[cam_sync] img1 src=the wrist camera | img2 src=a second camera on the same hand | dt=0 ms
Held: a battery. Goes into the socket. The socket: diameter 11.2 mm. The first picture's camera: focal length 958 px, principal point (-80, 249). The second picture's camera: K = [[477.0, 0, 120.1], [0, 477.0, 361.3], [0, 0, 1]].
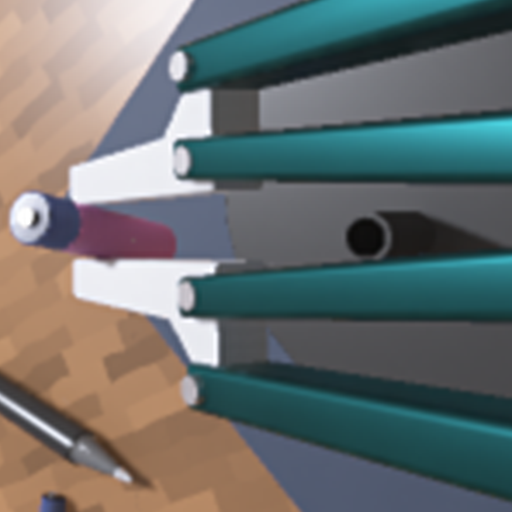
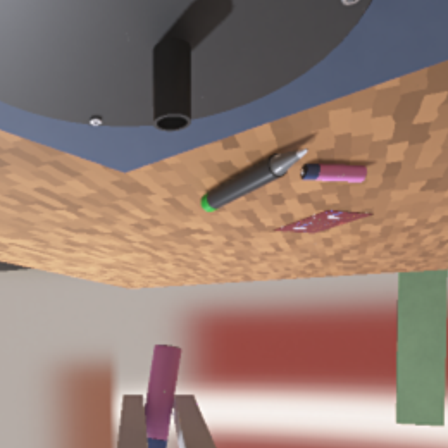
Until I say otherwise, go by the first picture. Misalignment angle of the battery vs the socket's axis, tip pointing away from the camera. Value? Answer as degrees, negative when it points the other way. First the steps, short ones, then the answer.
Tip at (156, 246)
30 mm back along its center line: (74, 227)
If it were straight, that would be at (62, 253)
The difference has a component of 12.0 px nearer to the camera
At about 3.6 px/mm, that's 12.0 / 3.6 = 3.3 mm
Its back end leans asin(3.3 / 30) = 6° that way, so its tip points further from the camera
So: 6

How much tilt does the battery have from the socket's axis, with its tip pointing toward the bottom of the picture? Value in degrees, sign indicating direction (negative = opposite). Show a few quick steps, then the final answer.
Tip at (156, 246)
30 mm back along its center line: (74, 227)
If it were straight, that would be at (62, 253)
The difference has a component of 24.6 px toward the top of the picture
At about 4.93 px/mm, that's 24.6 / 4.93 = 5.0 mm
Its back end leans asin(5.0 / 30) = 10° that way, so its tip points toward the bottom of the picture
So: 10
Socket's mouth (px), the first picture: (365, 237)
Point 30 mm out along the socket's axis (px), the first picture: (304, 242)
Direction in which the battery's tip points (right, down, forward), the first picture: [0.72, 0.13, 0.68]
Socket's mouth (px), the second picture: (172, 123)
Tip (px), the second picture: (168, 346)
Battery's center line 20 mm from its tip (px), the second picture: (160, 398)
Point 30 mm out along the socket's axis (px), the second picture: (172, 208)
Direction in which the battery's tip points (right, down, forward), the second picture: [0.16, -0.99, 0.06]
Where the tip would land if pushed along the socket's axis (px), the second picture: (166, 130)
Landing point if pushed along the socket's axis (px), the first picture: (345, 233)

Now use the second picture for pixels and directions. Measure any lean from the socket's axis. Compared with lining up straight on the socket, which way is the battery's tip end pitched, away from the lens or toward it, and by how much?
Away from the lens, 7°

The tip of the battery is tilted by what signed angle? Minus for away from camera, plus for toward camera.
-7°
